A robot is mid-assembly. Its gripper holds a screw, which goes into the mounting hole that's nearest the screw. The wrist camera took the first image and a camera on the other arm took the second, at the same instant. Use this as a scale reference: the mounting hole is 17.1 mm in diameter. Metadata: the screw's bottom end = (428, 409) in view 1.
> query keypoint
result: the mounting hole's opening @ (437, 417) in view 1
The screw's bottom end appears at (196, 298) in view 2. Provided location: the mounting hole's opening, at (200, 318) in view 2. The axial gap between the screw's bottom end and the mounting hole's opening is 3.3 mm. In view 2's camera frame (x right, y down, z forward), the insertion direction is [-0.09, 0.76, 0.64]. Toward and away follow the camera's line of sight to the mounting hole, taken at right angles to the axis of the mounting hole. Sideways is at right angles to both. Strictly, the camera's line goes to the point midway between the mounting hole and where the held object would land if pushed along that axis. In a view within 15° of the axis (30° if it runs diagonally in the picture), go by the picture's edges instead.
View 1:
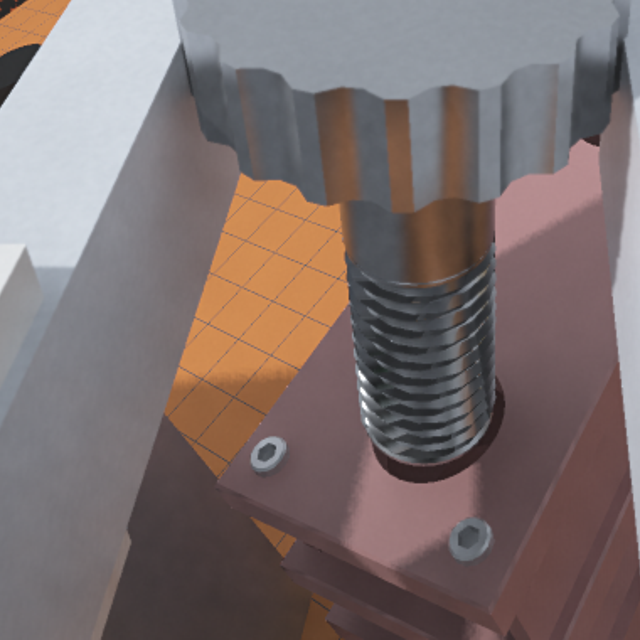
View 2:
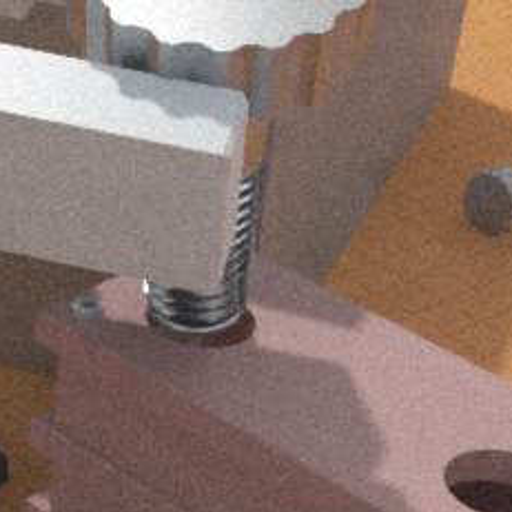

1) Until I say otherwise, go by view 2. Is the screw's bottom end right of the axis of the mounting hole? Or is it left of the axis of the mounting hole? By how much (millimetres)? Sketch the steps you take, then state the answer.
Leading end at (196, 298), mounting hole at (200, 318)
Gap along the axis ≈ 3.3 mm
Pushed straight in, it lands at (193, 317)
Its miss has a component of 7.4 px left
Scale that way ≈ 6.55 px/mm
Offset = 7.4 / 6.55 = 1.1 mm
So: left, 1.1 mm
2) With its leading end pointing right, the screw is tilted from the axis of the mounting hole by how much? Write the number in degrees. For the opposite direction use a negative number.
2
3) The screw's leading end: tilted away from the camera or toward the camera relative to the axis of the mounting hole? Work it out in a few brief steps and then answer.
If it were straight, the screw would be seen about 61° from end-on
It's seen about 44° from end-on
Its tail end leans 61 - 44 = 17° toward the camera, so its leading end points away from the camera
So: away
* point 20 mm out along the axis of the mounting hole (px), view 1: (378, 312)
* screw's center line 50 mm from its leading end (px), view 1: (411, 68)
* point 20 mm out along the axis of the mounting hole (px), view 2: (216, 197)
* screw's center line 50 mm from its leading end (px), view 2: (217, 23)
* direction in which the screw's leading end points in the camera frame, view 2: [-0.03, 0.54, 0.84]
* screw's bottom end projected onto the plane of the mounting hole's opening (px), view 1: (437, 425)
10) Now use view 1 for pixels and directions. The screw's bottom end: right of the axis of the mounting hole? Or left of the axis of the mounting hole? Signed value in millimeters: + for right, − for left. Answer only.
-0.5
